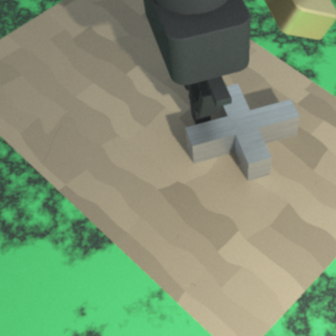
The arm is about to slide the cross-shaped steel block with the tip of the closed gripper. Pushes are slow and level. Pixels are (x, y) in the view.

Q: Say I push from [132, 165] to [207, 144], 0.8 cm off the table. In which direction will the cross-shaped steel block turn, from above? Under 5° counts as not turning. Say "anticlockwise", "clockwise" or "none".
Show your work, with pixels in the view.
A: In the view, it goes mostly right.
The center of mass is at [242, 131].
The push's line passes through the center of mass.
Pushing right, through the center of mass, slides it with almost no turn.
Answer: none
